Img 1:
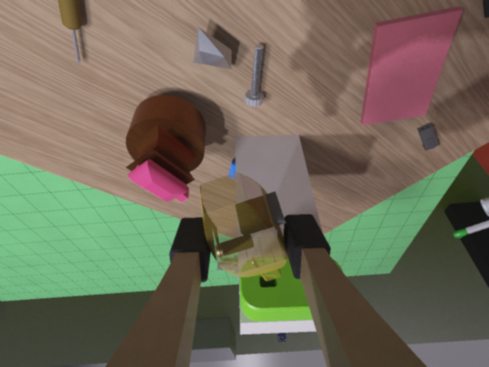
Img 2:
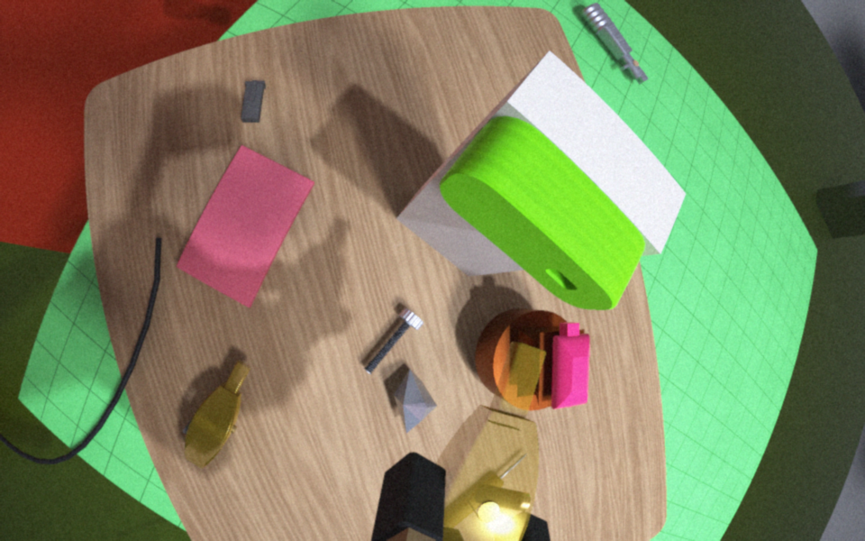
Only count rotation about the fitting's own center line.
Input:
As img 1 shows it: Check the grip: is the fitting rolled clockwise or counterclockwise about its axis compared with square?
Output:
Counterclockwise

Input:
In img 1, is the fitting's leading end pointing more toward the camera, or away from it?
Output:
Away
